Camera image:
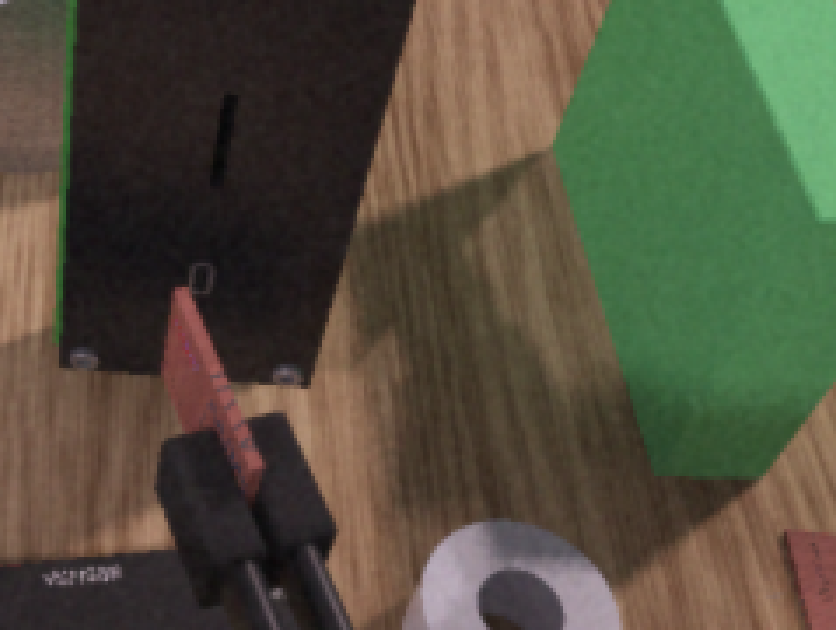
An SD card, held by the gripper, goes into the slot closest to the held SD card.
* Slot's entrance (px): (223, 141)
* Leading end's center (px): (173, 331)
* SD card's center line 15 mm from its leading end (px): (206, 410)
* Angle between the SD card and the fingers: 0 degrees
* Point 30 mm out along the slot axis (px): (223, 276)
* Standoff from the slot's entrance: 41.7 mm
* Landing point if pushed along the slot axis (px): (179, 138)
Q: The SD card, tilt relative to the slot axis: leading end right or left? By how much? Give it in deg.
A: Left, 21 degrees
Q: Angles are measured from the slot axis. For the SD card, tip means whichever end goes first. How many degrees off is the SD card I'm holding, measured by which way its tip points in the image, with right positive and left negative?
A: -21°
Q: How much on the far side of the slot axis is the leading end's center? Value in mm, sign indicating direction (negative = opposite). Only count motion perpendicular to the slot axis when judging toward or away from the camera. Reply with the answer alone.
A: -0.6
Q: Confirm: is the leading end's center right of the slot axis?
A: No
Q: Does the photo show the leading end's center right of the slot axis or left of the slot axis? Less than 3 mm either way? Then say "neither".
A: Left
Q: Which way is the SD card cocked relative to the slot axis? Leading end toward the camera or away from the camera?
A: Toward
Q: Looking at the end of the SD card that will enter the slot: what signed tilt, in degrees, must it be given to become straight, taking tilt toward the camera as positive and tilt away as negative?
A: -3°
